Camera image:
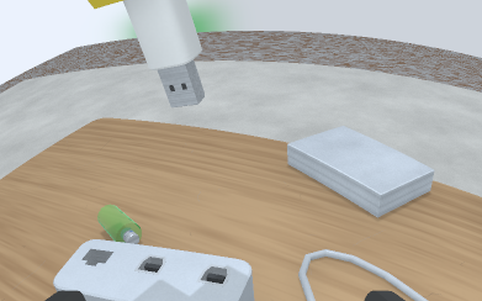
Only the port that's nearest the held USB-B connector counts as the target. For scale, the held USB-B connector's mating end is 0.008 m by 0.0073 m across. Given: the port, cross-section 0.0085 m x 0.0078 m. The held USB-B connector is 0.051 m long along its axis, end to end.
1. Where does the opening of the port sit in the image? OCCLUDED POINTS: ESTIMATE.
[215, 274]

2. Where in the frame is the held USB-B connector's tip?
[190, 100]

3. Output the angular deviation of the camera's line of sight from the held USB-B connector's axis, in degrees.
70

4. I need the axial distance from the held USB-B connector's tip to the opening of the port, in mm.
64.1

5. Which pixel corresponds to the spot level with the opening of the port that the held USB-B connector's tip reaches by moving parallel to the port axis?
[219, 275]

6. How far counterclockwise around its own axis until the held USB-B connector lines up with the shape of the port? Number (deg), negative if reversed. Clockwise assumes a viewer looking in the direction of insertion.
0

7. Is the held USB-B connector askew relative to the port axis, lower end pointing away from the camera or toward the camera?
Away

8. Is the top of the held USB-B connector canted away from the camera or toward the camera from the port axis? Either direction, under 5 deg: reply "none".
none

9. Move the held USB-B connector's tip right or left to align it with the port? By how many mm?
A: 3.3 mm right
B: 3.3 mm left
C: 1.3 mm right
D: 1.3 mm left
D

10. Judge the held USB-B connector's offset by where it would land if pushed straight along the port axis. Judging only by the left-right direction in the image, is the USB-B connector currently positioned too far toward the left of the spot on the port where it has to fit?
No

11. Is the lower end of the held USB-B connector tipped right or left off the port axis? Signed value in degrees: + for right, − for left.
+8

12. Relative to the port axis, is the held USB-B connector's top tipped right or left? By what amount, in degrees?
8 deg left
